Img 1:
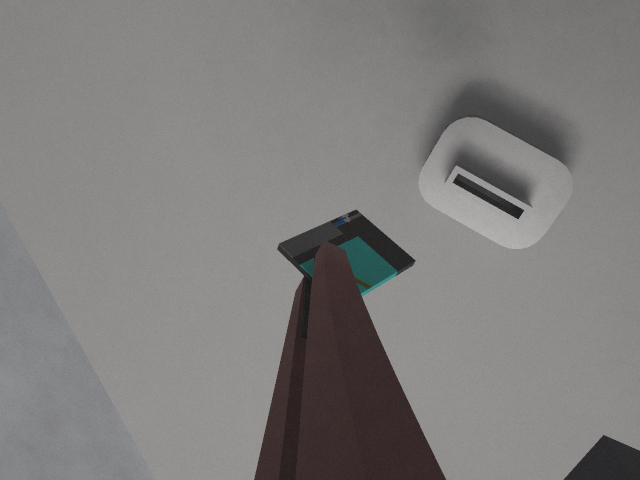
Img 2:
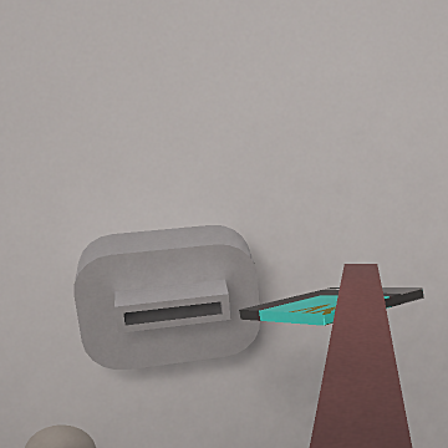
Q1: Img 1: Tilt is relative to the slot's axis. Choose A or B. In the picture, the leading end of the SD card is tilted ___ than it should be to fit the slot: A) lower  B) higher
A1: B

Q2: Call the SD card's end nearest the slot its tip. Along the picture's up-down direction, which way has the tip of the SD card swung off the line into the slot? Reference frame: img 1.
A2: Upward

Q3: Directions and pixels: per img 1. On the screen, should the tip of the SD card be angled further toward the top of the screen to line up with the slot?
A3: No

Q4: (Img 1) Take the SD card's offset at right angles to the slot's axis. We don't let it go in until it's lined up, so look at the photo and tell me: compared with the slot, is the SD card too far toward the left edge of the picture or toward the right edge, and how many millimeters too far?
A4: Toward the left edge, 31 mm

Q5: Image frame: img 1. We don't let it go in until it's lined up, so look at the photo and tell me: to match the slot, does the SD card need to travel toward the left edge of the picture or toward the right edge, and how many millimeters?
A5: Toward the right edge, 31 mm

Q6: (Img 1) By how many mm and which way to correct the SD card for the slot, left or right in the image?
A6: 31 mm right

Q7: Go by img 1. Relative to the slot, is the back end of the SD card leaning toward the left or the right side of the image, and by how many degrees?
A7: Toward the left side, 30 degrees

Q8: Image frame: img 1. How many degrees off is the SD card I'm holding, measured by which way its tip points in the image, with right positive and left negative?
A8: 30°

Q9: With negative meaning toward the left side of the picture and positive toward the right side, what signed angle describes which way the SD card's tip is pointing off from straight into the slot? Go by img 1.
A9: +30°

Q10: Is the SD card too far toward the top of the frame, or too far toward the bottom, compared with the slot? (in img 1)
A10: Too far toward the bottom
